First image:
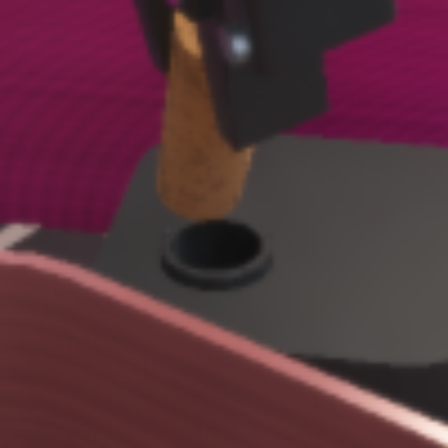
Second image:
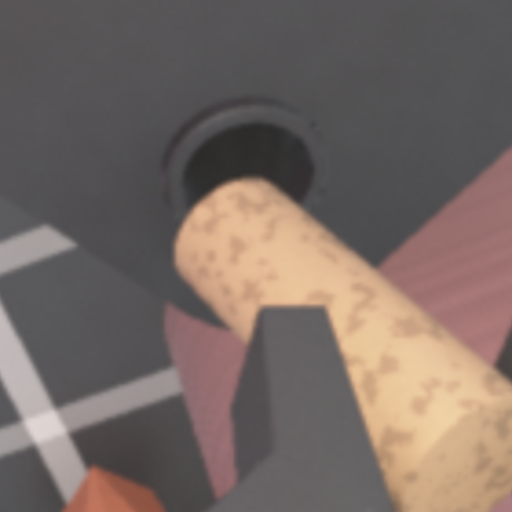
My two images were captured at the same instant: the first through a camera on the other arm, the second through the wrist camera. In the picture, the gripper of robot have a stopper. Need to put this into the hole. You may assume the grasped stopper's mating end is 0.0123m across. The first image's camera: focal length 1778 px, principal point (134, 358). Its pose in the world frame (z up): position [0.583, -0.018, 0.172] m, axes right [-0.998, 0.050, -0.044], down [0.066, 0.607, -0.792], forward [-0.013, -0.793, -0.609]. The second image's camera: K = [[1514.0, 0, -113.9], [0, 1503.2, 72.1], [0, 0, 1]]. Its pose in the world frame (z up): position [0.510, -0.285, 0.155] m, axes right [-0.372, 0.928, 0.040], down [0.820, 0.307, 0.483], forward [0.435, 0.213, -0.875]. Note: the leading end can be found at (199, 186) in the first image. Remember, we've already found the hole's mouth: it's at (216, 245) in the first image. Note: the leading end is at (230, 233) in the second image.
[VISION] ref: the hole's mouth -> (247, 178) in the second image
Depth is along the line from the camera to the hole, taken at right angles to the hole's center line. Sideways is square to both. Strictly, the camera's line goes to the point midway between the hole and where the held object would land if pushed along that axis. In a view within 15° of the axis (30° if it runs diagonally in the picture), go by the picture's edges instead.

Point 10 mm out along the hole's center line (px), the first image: (215, 183)
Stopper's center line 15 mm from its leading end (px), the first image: (212, 114)
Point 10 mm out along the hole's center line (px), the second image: (275, 239)
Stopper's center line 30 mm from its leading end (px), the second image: (461, 453)
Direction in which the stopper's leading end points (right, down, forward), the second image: [-0.40, -0.47, 0.79]
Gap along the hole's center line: 7.8 mm
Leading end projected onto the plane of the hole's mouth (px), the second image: (210, 186)
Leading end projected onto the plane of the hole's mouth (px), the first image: (200, 234)
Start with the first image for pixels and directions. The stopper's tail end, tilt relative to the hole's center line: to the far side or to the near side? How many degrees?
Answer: Near side, 20 deg
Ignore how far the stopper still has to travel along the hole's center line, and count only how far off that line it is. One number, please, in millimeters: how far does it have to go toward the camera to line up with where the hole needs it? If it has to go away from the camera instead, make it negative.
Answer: +2.8 mm
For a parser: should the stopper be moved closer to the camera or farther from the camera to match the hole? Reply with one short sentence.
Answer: It should be moved closer to the camera.
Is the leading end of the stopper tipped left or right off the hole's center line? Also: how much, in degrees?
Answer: Left, 7 deg
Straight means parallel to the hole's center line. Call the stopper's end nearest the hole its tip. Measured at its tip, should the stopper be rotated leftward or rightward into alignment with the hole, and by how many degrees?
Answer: Rightward, 7°
